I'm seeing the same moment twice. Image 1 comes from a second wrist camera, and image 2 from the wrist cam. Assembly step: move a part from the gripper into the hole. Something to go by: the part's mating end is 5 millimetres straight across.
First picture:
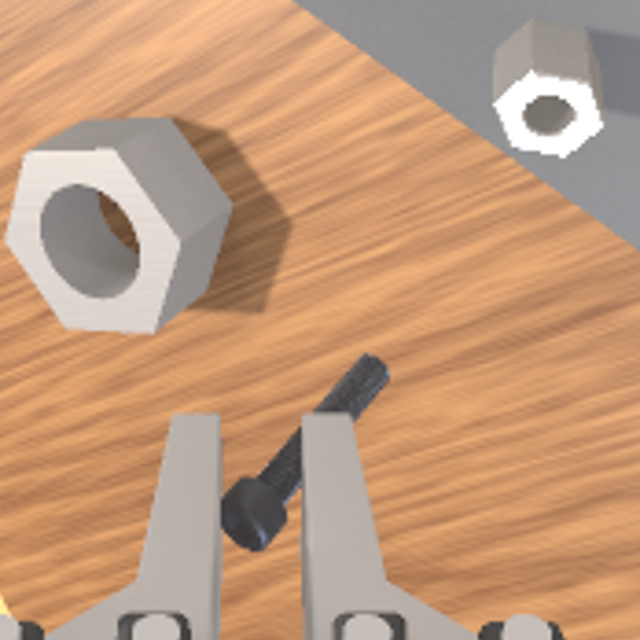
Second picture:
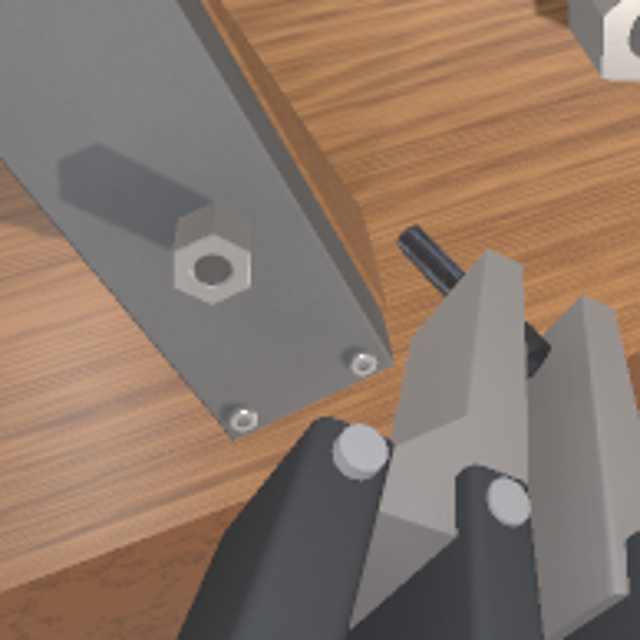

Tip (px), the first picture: [375, 367]
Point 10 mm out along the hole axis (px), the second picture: [209, 303]

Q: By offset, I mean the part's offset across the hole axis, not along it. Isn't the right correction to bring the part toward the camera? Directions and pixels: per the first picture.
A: Yes
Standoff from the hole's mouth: 20.0 mm
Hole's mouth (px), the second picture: [212, 271]
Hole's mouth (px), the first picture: [549, 116]
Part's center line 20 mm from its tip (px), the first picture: [288, 470]
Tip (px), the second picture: [408, 236]

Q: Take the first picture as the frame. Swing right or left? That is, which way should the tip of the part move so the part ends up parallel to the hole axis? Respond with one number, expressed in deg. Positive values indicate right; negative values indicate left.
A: -28

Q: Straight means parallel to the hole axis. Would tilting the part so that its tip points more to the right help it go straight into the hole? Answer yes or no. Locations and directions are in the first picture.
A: no
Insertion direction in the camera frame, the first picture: [0.14, -0.55, 0.83]
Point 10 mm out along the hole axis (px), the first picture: [551, 165]
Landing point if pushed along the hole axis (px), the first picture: [386, 261]
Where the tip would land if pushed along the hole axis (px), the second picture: [390, 181]
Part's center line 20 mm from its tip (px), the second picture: [486, 318]
